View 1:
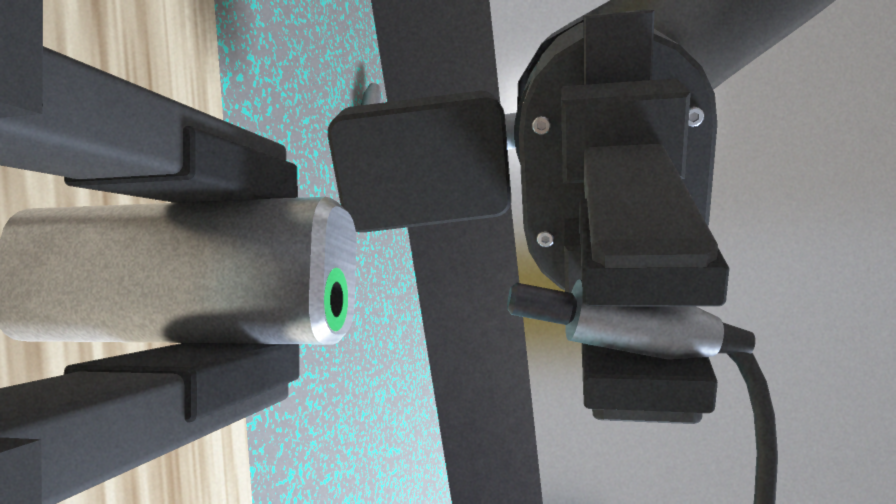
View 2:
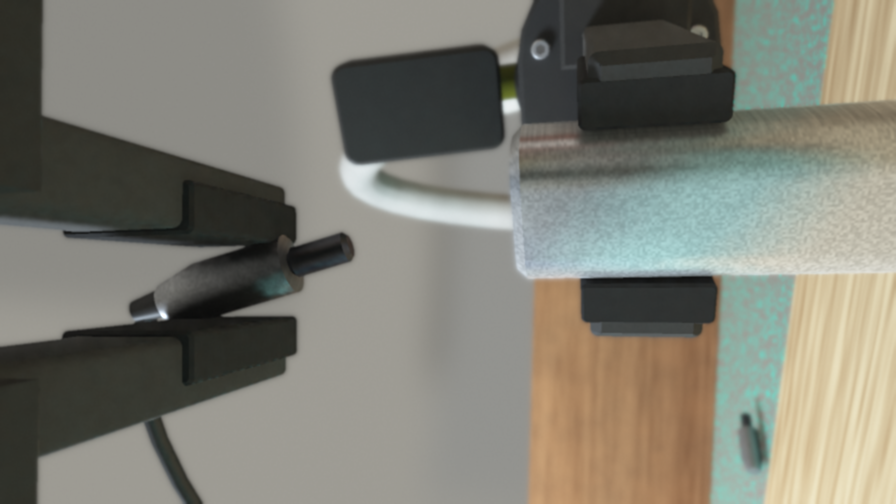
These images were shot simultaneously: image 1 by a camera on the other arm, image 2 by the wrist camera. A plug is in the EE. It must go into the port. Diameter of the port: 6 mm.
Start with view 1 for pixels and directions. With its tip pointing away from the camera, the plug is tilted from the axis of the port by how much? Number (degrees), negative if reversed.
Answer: -12
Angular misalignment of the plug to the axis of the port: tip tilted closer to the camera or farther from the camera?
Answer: Closer
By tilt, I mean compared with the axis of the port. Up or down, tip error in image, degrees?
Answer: Up 11°
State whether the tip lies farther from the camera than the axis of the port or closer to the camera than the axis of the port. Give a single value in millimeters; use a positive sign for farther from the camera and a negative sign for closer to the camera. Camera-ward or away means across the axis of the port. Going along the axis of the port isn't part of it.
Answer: 6.4
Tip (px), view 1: [509, 297]
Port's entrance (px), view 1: [336, 299]
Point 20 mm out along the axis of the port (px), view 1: [454, 298]
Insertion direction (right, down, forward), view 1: [-0.98, 0.02, 0.19]
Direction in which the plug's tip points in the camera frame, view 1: [-0.98, -0.19, 0.01]
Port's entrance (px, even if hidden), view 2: [517, 225]
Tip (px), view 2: [350, 245]
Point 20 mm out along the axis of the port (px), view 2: [405, 229]
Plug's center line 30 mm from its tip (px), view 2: [191, 294]
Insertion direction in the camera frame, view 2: [0.98, -0.03, -0.20]
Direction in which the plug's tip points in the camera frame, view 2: [0.95, -0.28, -0.10]
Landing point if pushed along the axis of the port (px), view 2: [515, 240]
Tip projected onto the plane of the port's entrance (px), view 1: [350, 298]
